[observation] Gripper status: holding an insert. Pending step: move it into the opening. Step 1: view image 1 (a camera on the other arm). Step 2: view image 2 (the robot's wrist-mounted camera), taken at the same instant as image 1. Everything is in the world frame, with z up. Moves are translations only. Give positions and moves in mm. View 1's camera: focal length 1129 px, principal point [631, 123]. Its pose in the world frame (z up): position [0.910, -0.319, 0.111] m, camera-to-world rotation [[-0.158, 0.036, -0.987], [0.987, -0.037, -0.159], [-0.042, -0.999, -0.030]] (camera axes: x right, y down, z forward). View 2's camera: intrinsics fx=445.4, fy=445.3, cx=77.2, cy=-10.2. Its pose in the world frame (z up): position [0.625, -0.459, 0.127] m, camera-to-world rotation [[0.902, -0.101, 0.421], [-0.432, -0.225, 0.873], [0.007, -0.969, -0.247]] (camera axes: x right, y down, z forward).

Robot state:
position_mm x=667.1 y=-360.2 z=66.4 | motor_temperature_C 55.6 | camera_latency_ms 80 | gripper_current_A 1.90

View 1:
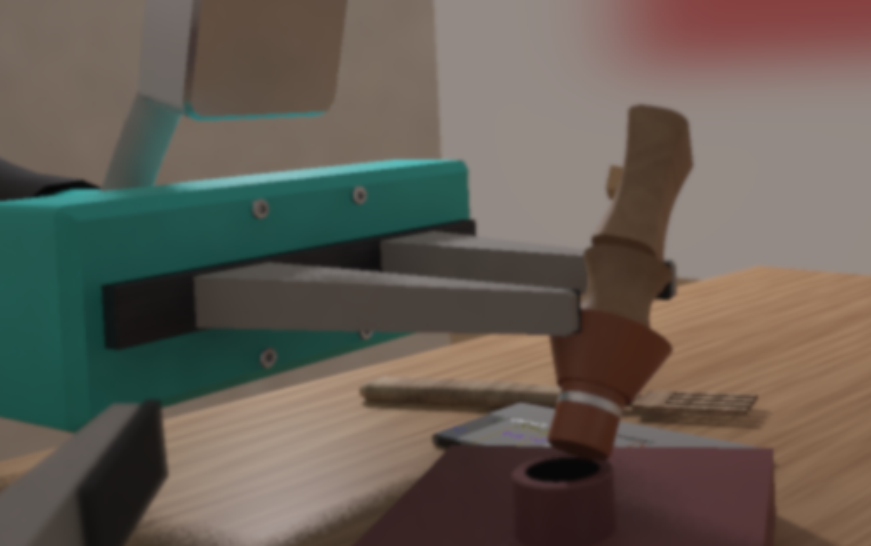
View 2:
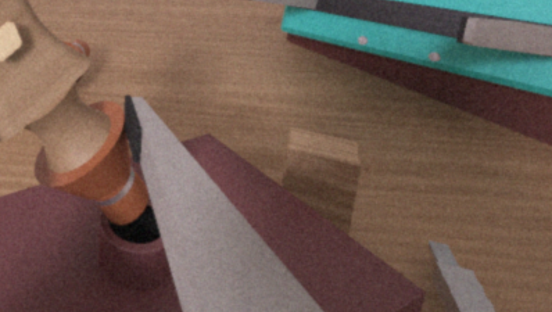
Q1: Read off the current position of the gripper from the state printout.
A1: x=667.1 y=-360.2 z=66.4
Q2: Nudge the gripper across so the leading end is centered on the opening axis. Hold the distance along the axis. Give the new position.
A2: x=667.9 y=-363.5 z=66.4
